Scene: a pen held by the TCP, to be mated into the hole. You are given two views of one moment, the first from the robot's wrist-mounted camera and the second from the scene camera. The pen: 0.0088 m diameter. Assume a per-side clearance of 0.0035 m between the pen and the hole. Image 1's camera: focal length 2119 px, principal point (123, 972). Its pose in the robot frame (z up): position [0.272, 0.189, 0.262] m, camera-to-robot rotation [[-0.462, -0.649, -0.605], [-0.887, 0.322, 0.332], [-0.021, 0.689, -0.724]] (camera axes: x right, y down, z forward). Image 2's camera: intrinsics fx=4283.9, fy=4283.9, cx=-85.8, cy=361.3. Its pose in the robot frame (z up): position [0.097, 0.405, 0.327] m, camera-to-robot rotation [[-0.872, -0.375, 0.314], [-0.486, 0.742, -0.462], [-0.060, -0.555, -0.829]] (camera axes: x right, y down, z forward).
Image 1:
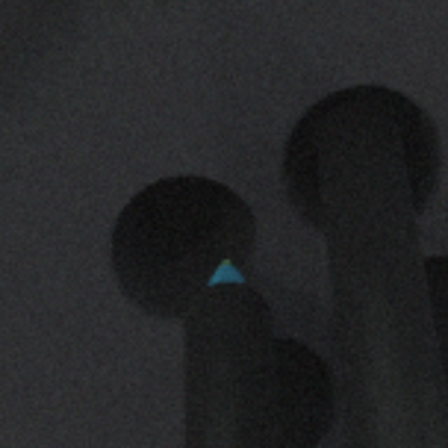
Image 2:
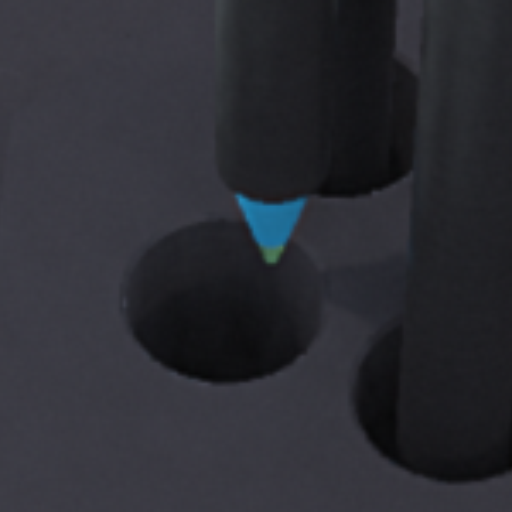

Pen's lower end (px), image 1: (226, 263)
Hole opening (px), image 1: (186, 251)
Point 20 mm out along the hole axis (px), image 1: (186, 340)
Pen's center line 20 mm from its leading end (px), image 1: (229, 354)
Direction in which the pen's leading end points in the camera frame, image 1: [0.02, -0.69, 0.72]
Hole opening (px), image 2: (225, 297)
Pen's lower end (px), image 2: (271, 258)
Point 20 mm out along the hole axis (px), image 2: (225, 145)
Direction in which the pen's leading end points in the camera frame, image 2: [0.06, 0.56, 0.83]
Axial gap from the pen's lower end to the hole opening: 2 mm
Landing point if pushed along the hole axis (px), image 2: (271, 273)
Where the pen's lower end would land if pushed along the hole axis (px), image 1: (226, 254)
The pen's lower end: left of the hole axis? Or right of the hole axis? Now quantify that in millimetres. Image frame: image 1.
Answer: 4 mm right
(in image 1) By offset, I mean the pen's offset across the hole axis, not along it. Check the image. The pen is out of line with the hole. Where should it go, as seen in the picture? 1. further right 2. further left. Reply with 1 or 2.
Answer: 2
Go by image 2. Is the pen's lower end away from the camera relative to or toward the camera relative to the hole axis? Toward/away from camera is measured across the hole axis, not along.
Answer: Away
